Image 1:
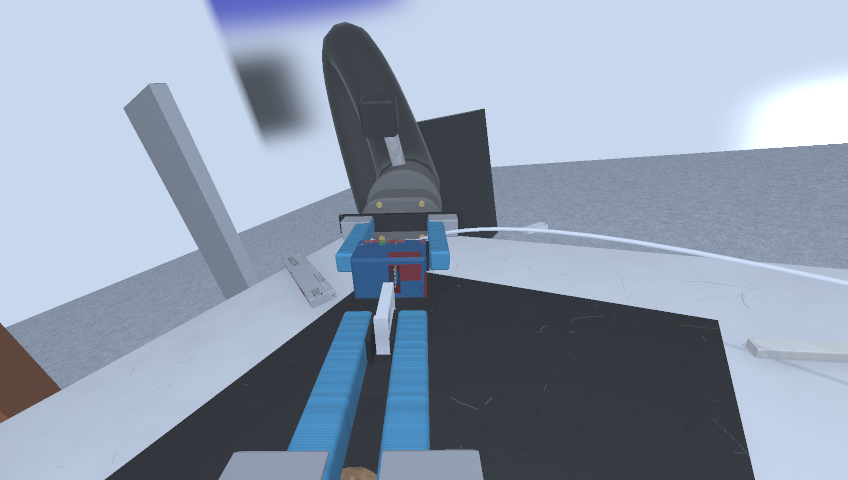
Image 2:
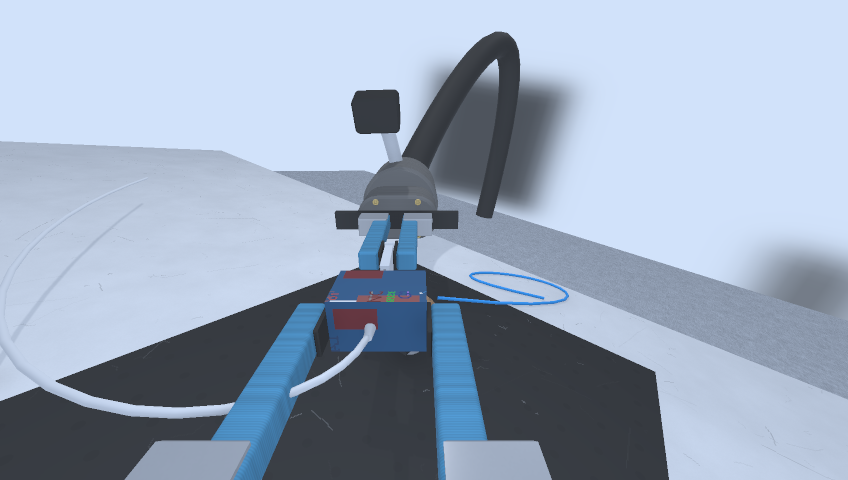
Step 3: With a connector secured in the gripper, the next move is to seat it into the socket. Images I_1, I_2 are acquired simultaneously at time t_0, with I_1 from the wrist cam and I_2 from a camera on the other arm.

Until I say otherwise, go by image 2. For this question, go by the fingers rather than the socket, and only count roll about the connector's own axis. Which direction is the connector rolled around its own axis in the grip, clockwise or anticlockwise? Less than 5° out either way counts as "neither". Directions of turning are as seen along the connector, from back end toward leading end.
neither

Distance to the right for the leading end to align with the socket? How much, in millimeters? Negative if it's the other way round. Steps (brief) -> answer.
Leading end at (385, 278), socket at (378, 291)
Gap along the axis ≈ 14.0 mm
Pushed straight in, it lands at (381, 293)
Its miss has a component of 3.4 px to the right
Scale that way ≈ 2.11 px/mm
Offset = 3.4 / 2.11 = 1.6 mm
So: -1.6

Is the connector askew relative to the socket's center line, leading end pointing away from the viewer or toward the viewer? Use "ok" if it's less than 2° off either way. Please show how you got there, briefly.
Leading end at (385, 278)
20 mm back along its center line: (388, 261)
If it were straight, that would be at (388, 261)
The difference has a component of 0.2 px away from the viewer
At about 1.54 px/mm, that's 0.2 / 1.54 = 0.1 mm
Its back end leans asin(0.1 / 20) = 0° that way
So: ok

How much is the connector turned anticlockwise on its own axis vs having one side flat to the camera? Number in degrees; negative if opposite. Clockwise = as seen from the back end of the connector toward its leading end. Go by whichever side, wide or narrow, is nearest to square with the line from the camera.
-13
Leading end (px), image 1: (389, 296)
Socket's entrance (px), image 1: (394, 279)
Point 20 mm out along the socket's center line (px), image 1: (390, 300)
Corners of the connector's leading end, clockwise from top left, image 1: (382, 282), (393, 281), (395, 309), (385, 310)
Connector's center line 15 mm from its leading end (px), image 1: (386, 315)
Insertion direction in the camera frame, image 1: [0.01, -0.36, 0.93]
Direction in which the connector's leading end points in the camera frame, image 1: [0.00, -0.37, 0.93]
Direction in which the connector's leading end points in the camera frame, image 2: [0.01, 0.38, -0.93]
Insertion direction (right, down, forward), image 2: [0.00, 0.38, -0.92]
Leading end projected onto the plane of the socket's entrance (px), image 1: (392, 281)
